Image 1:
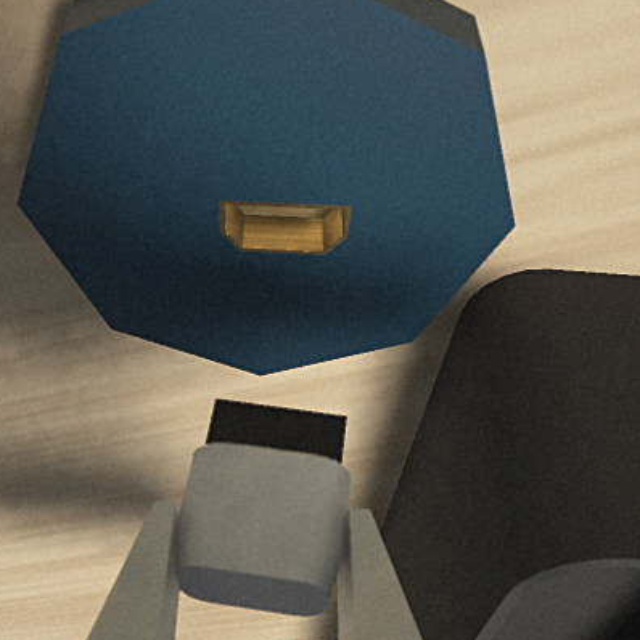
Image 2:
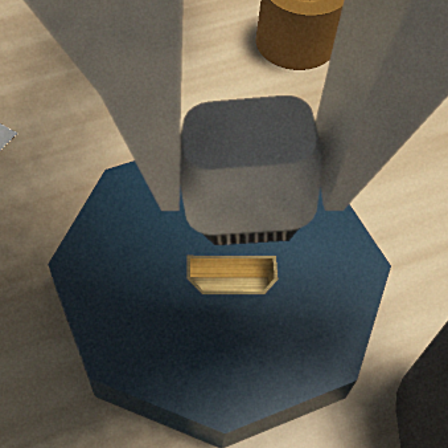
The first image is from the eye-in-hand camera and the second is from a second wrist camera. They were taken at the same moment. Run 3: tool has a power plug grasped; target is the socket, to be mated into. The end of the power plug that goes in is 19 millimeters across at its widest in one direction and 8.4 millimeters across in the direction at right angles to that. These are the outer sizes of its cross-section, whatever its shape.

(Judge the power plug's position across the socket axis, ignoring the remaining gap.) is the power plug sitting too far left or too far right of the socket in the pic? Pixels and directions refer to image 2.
too far right
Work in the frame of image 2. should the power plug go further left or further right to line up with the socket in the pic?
further left
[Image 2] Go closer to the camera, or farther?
Farther.
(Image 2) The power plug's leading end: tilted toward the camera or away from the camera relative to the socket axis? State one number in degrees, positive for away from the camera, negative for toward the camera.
6
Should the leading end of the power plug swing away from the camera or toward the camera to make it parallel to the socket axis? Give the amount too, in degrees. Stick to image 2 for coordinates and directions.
Toward, 6 deg
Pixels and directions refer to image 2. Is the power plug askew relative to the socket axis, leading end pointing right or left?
Right
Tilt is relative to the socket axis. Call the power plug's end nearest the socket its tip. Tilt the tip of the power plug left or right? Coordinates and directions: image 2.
Left
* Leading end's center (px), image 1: [280, 421]
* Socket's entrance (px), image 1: [284, 228]
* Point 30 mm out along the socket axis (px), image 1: [280, 366]
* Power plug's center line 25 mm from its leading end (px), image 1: [253, 581]
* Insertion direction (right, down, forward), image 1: [0.03, -0.78, 0.62]
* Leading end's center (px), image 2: [250, 223]
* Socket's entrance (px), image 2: [232, 274]
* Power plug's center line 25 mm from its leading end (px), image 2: [248, 138]
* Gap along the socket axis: 33.0 mm
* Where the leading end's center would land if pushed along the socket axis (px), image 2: [235, 308]
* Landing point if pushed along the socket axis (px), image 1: [283, 269]
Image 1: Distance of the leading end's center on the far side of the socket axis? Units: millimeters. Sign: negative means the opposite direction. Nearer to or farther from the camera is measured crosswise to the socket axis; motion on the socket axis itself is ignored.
8.9
